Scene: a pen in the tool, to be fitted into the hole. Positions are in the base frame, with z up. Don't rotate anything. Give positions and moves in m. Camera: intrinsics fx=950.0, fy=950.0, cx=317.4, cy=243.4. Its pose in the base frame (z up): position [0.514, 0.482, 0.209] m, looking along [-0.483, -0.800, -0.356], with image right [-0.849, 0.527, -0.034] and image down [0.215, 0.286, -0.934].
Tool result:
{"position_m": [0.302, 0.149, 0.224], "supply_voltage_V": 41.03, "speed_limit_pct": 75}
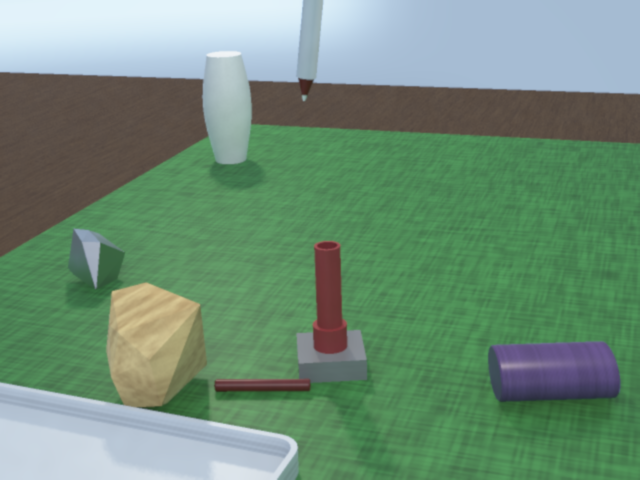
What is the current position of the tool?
[0.302, 0.149, 0.224]
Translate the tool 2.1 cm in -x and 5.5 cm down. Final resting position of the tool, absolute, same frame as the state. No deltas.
[0.281, 0.149, 0.169]
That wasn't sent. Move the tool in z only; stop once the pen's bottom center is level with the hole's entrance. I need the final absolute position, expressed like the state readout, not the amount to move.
[0.302, 0.149, 0.161]
